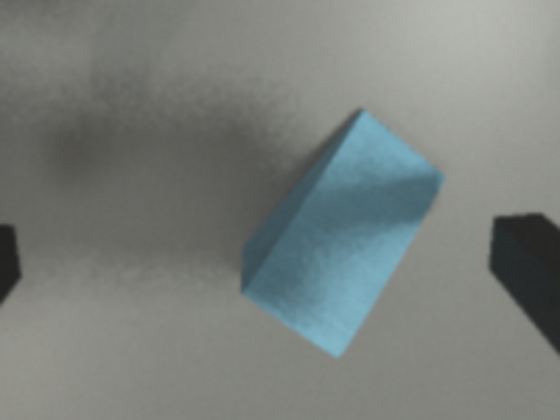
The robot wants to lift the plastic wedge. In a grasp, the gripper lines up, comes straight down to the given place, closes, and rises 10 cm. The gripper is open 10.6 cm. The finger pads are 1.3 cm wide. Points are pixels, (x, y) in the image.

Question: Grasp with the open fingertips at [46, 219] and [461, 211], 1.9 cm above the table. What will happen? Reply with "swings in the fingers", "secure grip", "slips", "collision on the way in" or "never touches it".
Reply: slips
